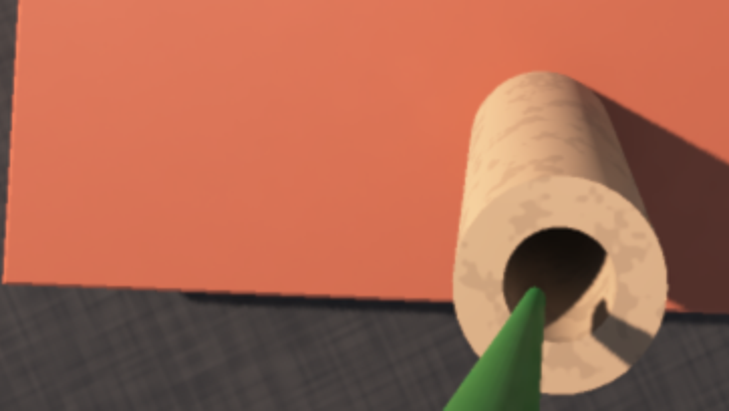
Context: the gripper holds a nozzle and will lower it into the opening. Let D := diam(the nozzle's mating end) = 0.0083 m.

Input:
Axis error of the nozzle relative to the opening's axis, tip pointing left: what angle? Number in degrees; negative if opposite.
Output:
-12

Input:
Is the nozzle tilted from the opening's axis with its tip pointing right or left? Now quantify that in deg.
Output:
Right, 12 deg

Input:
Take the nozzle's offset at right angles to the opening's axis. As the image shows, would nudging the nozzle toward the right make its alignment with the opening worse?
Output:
No

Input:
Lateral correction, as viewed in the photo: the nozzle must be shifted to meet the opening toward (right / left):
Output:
Right

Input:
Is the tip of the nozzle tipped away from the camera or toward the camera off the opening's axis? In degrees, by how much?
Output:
Away, 3 deg

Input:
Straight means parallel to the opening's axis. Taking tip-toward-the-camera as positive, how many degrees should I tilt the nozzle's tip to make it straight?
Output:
3 degrees
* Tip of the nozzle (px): (535, 297)
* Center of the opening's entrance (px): (559, 284)
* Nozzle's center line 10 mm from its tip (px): (512, 366)
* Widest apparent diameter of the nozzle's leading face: 21 px
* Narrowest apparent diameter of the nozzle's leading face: 19 px
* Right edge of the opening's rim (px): (616, 279)
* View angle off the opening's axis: 27 deg
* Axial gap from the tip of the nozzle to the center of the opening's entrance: 2.1 mm
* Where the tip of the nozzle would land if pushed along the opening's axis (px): (534, 284)
